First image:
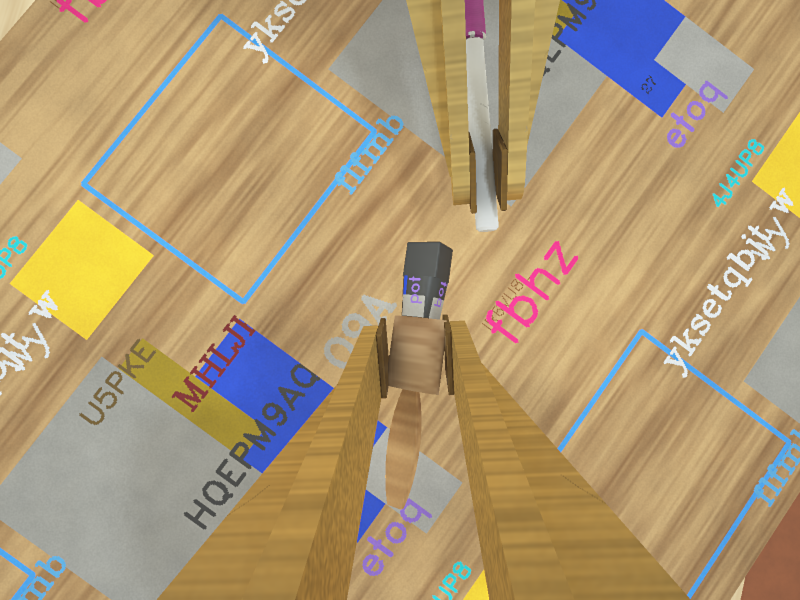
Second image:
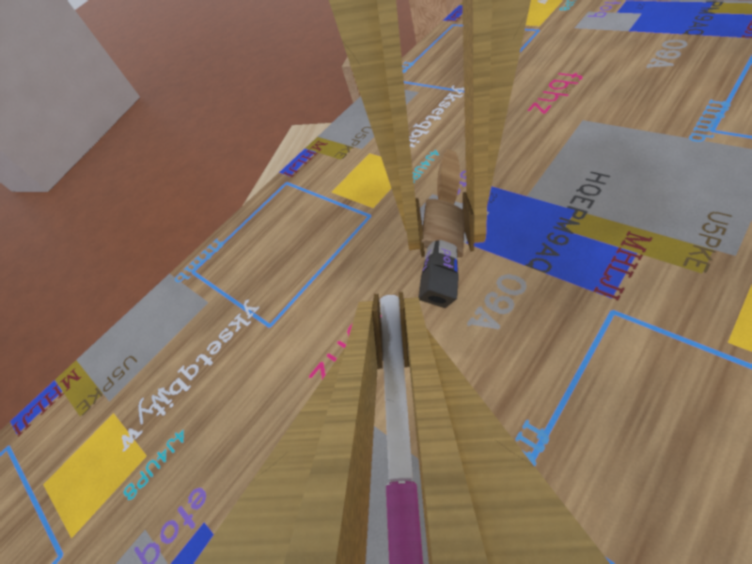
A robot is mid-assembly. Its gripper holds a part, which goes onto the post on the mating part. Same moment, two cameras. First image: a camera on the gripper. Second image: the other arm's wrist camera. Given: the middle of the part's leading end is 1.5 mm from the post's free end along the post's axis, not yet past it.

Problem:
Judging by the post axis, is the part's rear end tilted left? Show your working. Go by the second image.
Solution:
Leading end at (437, 299)
50 mm back along its center line: (446, 196)
If it were straight, that would be at (423, 199)
The difference has a component of 23.3 px right
At about 2.39 px/mm, that's 23.3 / 2.39 = 9.7 mm
Its rear end leans asin(9.7 / 50) = 11° that way, so its leading end points left
Answer: No
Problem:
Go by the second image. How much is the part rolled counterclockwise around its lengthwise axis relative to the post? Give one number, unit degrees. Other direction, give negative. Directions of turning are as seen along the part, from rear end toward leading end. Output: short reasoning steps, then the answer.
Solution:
Across its leading end, its midline runs from (422, 294) to (451, 304)
Matched to the post, that would run from (421, 298) to (453, 301)
So it's rolled about 25° counterclockwise
Answer: 25
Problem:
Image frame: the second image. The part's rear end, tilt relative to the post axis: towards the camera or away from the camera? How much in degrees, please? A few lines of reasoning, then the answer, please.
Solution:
Leading end at (437, 299)
50 mm back along its center line: (446, 196)
If it were straight, that would be at (423, 199)
The difference has a component of 1.8 px towards the camera
At about 1.69 px/mm, that's 1.8 / 1.69 = 1.1 mm
Its rear end leans asin(1.1 / 50) = 1° that way, so its leading end points away from the camera
Answer: 1° towards
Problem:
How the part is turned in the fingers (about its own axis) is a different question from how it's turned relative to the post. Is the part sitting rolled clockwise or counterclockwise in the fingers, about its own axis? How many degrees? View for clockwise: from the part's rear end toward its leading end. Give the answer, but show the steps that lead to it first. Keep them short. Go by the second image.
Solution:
Across its leading end, its midline runs from (422, 294) to (451, 304)
Square in the fingers, that would run from (421, 298) to (453, 300)
So it's rolled about 28° counterclockwise
Answer: 28° counterclockwise
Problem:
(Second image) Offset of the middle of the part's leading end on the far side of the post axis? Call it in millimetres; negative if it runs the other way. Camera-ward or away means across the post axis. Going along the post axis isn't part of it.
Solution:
7.3
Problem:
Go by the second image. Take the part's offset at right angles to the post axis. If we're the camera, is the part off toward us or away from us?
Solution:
away from us
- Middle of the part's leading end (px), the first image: (430, 245)
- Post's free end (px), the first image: (487, 230)
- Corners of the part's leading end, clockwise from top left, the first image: (406, 241), (440, 241), (453, 249), (421, 249)
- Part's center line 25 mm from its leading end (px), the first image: (419, 326)
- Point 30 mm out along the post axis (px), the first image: (495, 335)
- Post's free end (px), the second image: (389, 297)
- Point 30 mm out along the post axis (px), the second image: (385, 230)
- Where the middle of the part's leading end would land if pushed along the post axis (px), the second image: (437, 303)
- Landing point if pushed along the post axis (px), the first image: (430, 240)
